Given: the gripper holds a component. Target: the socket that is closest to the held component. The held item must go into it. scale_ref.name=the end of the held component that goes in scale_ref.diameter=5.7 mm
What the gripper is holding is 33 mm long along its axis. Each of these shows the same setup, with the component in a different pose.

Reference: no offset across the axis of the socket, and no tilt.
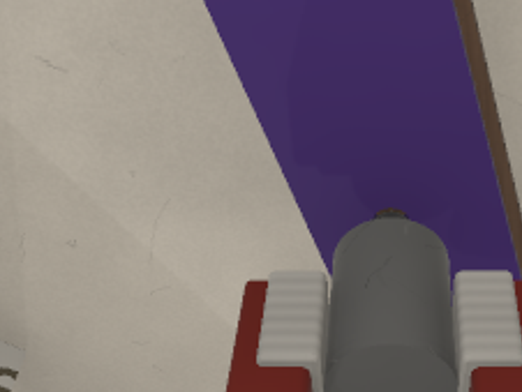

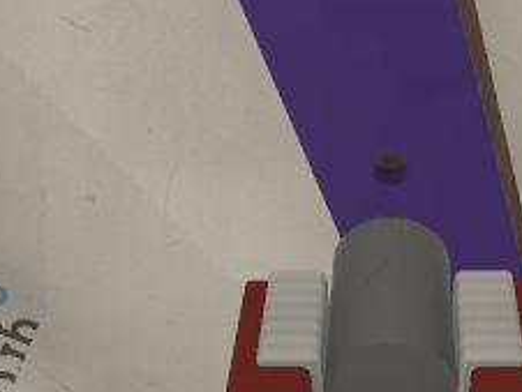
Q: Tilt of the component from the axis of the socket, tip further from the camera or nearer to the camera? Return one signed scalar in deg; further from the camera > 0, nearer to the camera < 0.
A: 0

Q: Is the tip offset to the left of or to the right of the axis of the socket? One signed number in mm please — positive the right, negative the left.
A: 0.1

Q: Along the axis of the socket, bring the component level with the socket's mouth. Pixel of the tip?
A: (391,170)

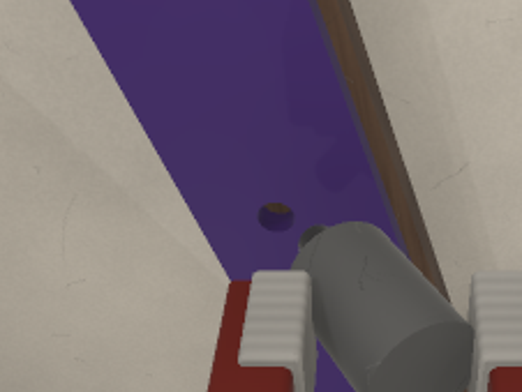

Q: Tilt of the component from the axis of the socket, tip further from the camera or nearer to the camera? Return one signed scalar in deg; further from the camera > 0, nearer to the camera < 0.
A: 9

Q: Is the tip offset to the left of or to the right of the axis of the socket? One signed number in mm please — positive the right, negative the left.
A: 6.3

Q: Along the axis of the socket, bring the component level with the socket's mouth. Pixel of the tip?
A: (317,211)

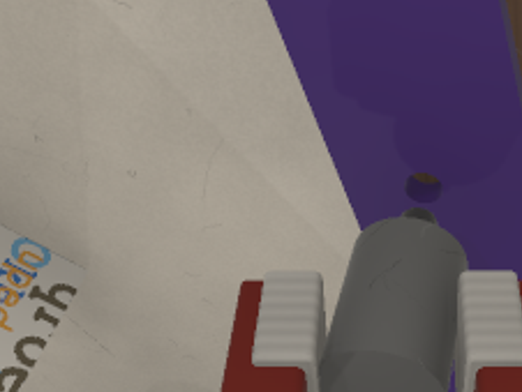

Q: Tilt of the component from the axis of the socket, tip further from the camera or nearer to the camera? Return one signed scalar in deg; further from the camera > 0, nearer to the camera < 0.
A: 0

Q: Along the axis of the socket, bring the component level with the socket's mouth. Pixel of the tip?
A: (423,201)

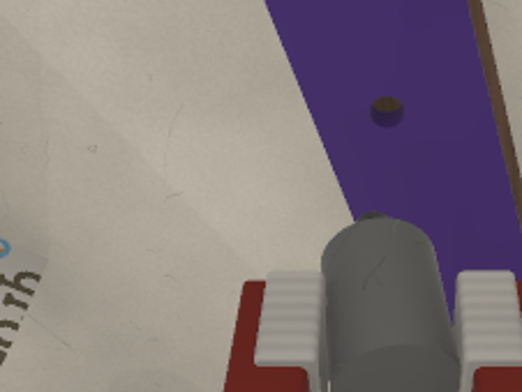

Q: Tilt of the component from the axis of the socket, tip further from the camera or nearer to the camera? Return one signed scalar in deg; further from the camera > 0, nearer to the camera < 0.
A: 0

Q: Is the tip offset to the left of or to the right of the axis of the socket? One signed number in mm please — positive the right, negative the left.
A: -2.0

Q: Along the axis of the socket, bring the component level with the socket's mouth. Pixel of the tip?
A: (374,138)

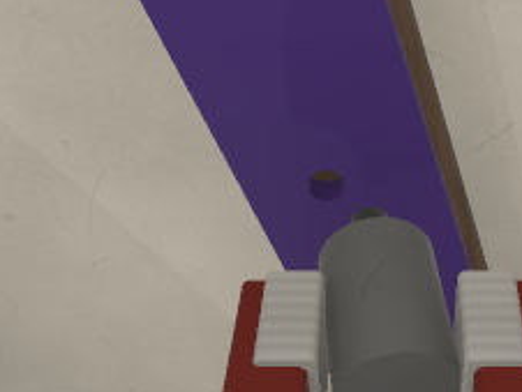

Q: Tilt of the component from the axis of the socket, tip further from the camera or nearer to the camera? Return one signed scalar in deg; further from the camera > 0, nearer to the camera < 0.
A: -1

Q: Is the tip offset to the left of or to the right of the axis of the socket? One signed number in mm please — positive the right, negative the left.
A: 6.3

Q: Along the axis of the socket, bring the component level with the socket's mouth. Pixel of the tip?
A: (367,197)
